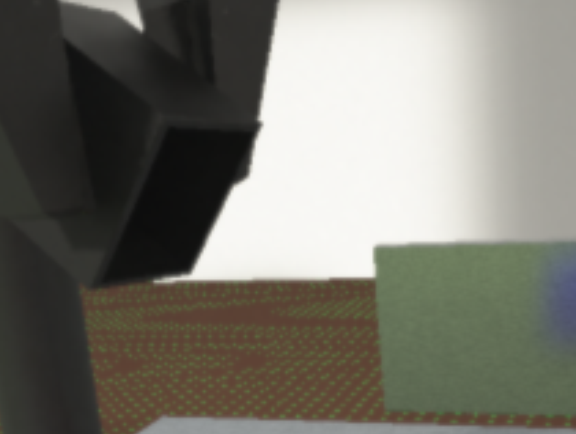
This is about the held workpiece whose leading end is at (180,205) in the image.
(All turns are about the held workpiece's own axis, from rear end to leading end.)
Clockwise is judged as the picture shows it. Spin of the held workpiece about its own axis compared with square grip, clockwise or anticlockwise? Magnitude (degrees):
clockwise, 7°

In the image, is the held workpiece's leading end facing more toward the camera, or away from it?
toward

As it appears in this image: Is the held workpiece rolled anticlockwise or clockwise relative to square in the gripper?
clockwise
